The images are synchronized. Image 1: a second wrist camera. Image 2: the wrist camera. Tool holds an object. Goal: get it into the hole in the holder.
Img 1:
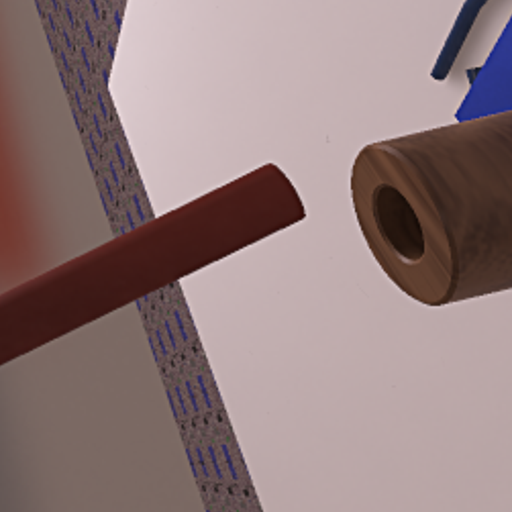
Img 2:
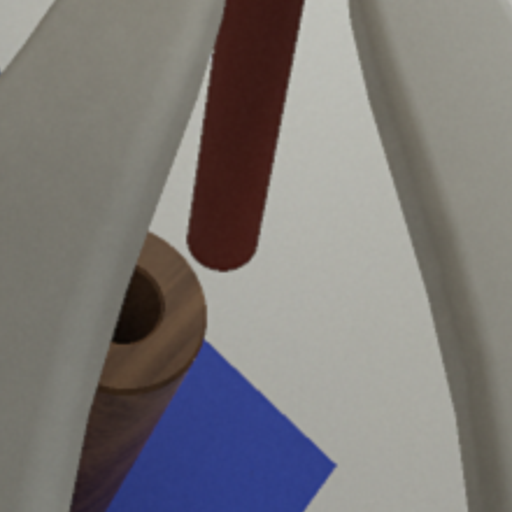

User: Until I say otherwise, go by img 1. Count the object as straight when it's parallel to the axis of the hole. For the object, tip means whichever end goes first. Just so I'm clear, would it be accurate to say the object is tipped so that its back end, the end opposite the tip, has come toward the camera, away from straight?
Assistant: No
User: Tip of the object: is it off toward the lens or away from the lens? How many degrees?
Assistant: Toward the lens, 6°
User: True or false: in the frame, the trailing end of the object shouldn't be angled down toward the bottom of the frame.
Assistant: True
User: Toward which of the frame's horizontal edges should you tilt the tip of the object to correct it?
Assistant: Toward the bottom edge
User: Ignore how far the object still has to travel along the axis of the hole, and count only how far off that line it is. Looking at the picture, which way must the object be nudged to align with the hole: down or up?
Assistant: Down
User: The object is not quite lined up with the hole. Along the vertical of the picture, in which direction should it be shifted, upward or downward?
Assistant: Downward
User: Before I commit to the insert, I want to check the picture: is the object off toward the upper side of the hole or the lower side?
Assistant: It's off toward the upper side in the picture.
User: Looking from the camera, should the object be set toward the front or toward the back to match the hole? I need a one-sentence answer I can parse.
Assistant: It should be set toward the back.
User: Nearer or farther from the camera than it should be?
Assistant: nearer
